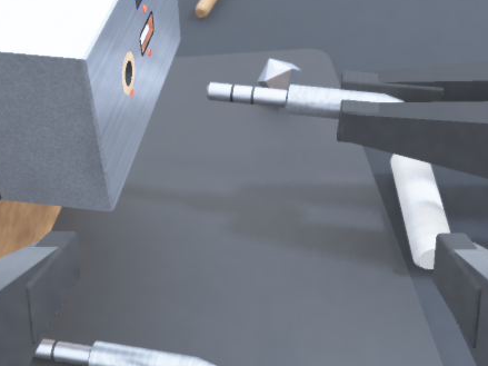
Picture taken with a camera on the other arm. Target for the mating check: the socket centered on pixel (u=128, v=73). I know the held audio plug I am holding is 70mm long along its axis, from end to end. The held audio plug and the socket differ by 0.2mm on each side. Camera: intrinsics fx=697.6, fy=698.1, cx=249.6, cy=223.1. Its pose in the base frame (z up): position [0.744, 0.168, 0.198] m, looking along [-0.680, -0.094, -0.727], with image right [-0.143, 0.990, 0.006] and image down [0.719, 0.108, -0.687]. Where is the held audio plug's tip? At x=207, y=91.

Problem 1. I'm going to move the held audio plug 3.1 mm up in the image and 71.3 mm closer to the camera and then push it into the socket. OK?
Not yet. Tilt the held audio plug's tail end 3 degrees farther from the camera, pivoting on its tip. Then make that move, and guide it straight in.
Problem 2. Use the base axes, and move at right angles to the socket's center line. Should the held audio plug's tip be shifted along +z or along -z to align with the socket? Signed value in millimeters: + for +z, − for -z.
+44.5
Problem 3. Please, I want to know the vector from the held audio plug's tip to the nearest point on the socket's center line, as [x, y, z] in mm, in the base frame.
[55.8, 0.0, 44.5]
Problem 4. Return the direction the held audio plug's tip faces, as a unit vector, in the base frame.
[-0.05, -1.00, -0.02]
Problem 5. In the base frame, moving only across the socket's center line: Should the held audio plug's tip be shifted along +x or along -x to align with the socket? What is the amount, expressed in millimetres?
55.8 mm +x
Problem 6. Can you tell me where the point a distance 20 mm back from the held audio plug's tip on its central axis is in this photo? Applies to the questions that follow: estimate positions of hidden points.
x=261, y=96
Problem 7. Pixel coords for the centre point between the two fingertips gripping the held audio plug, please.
x=339, y=105
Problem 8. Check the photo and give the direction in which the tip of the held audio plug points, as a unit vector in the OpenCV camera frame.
[-0.98, -0.13, 0.14]
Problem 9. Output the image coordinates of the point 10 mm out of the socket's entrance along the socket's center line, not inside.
x=165, y=76
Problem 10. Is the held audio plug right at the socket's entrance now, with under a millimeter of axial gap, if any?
no
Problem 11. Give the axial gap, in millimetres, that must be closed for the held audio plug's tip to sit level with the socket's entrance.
9.2 mm
